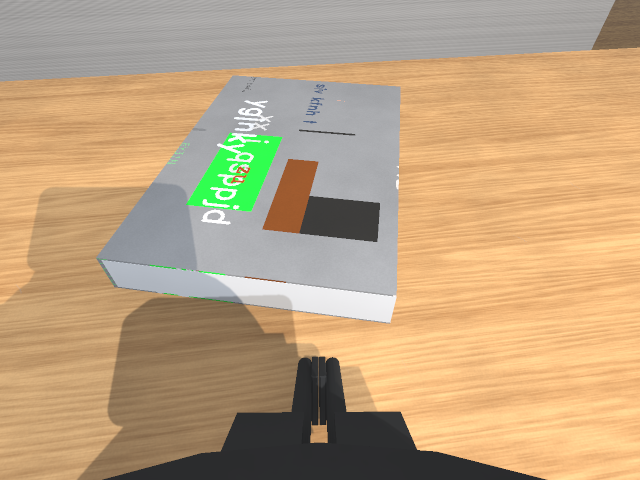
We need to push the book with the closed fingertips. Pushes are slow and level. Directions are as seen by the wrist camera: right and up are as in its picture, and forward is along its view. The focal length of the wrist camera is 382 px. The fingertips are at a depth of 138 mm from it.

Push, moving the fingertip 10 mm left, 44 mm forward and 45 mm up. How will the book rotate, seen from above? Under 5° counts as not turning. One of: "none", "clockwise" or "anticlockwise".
none
